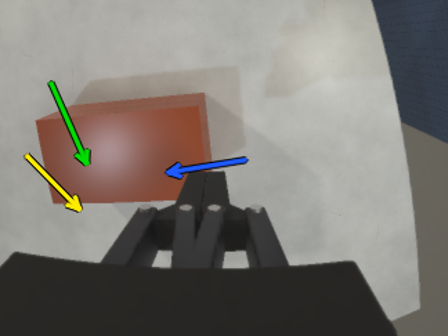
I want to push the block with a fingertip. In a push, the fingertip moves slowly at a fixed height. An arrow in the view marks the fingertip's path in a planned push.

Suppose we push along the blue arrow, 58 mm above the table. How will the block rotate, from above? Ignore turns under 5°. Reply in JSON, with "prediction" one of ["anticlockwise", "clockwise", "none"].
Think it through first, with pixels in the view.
The push goes from [245, 160] to [168, 172].
In the view, it goes mostly left.
The center of mass is at [130, 146]. Projected to the push's height, it's at [120, 157].
The push's line passes below the center of mass.
Pushing left, below the center of mass, turns it clockwise.
Answer: {"prediction": "clockwise"}
